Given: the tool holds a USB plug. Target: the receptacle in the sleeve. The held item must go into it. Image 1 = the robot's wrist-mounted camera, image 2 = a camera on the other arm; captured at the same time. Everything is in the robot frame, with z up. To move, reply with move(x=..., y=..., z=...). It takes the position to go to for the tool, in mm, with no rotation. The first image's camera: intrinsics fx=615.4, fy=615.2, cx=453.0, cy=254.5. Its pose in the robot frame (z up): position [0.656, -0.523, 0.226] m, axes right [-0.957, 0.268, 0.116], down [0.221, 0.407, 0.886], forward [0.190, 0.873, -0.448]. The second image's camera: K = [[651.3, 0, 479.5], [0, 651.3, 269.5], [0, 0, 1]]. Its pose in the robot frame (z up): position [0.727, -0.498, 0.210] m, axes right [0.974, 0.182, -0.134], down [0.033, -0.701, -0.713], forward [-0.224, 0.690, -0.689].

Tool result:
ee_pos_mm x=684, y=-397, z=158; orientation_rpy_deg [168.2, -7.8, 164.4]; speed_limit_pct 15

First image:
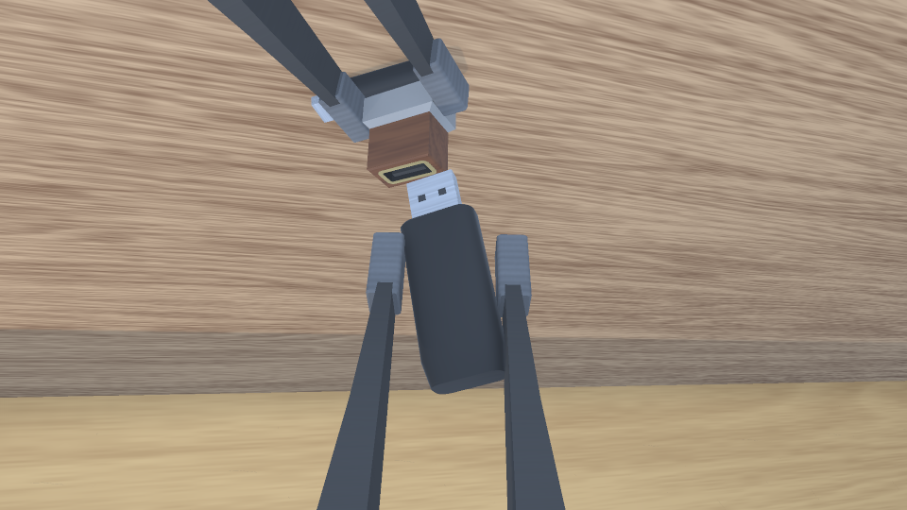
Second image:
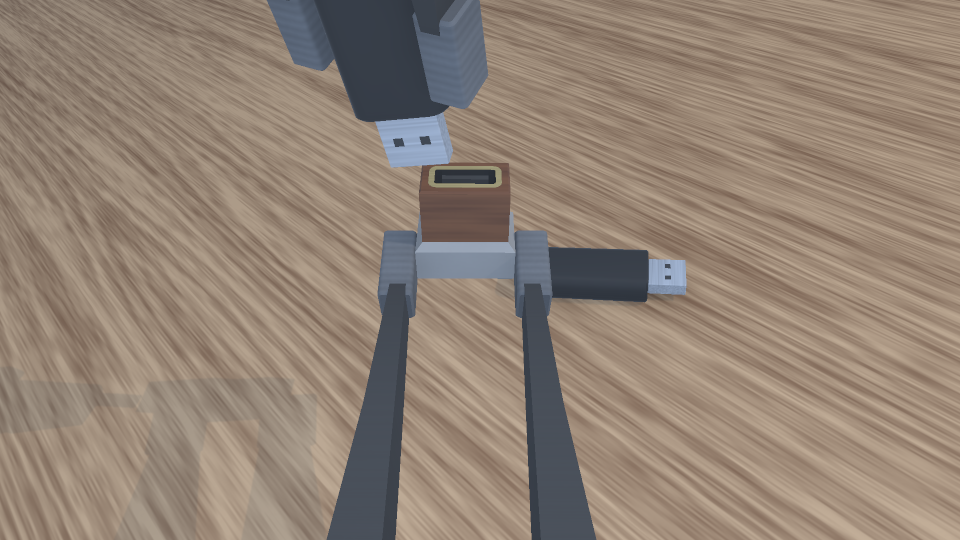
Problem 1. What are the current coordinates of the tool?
x=684, y=-397, z=158

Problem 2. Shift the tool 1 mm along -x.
move(x=683, y=-397, z=158)

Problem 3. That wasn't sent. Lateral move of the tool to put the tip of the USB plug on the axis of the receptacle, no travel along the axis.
move(x=692, y=-394, z=157)
